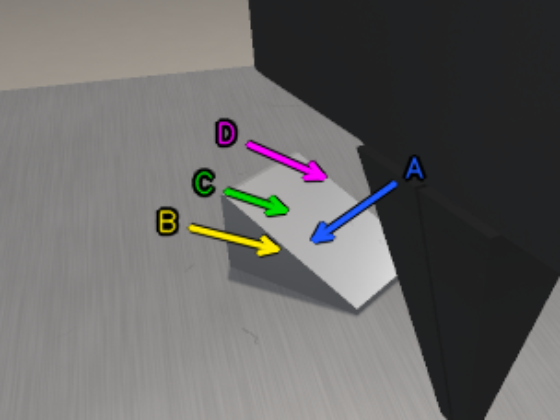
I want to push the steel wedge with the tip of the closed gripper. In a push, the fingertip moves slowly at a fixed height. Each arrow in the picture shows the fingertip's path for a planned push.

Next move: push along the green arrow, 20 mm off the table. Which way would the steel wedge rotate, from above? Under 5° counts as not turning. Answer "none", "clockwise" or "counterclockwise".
none
